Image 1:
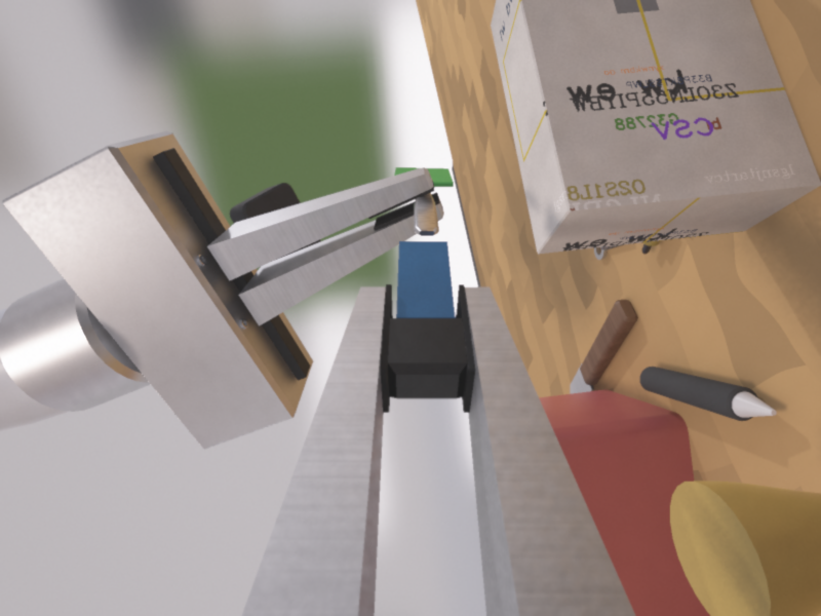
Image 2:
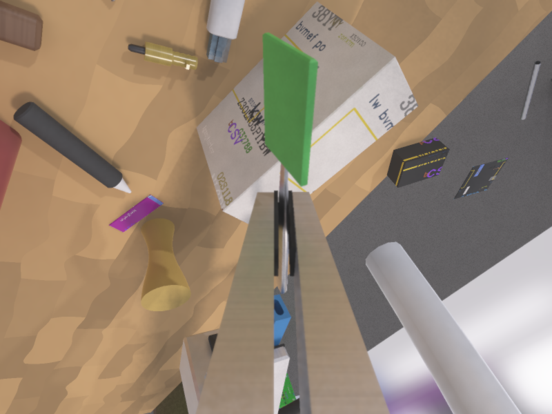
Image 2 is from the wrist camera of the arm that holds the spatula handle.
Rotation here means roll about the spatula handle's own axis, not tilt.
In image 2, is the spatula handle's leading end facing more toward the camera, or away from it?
away
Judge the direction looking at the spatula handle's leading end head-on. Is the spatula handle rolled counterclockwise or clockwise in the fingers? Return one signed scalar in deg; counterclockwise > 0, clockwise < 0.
-24
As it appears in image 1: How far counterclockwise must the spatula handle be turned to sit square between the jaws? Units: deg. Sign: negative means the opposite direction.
24
